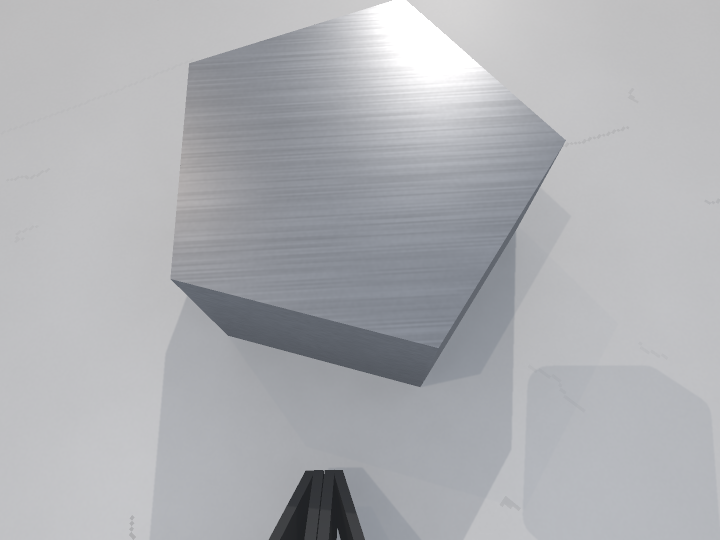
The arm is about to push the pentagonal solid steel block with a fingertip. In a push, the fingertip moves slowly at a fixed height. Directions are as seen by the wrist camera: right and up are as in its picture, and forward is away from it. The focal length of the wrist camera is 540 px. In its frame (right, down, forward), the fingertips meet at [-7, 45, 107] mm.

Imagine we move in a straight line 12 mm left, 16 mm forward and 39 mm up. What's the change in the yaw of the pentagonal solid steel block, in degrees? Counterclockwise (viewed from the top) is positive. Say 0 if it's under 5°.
-18

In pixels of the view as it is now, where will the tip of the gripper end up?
[277, 293]

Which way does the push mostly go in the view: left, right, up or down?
up

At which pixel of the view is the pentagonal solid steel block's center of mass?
[355, 202]

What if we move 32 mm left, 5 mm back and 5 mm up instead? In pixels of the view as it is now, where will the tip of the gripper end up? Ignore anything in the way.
[152, 479]
